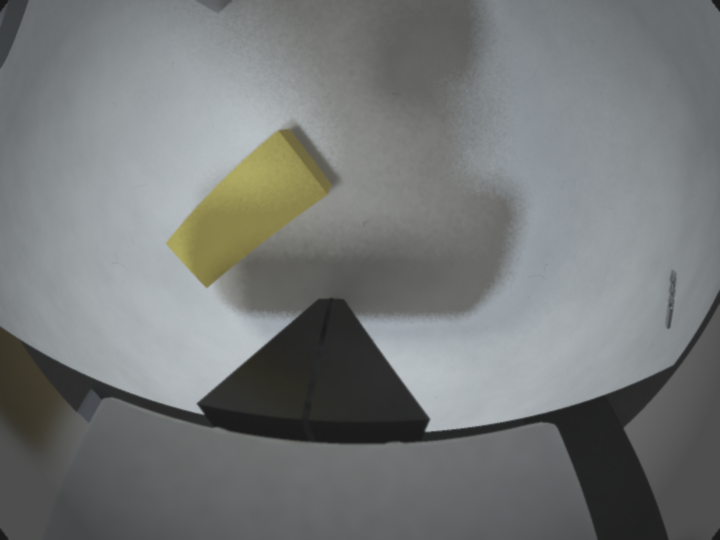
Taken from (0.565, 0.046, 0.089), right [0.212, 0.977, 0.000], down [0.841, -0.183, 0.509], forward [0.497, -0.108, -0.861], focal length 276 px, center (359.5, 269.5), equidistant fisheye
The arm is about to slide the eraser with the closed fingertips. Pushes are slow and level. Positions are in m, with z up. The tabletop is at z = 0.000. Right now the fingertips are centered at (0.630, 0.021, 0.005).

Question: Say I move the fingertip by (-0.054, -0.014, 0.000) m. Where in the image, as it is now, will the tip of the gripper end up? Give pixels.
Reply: (250, 187)

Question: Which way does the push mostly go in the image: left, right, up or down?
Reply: up

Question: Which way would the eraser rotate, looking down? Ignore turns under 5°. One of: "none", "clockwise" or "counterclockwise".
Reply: counterclockwise

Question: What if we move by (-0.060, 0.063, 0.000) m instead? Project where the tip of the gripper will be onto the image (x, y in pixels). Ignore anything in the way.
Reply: (481, 120)

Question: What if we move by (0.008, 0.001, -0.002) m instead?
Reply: (340, 320)

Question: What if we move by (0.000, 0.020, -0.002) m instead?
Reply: (382, 298)

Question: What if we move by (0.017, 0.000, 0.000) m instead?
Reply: (342, 339)

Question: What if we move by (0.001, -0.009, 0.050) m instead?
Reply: (289, 427)

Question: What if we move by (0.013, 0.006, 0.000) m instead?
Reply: (355, 332)
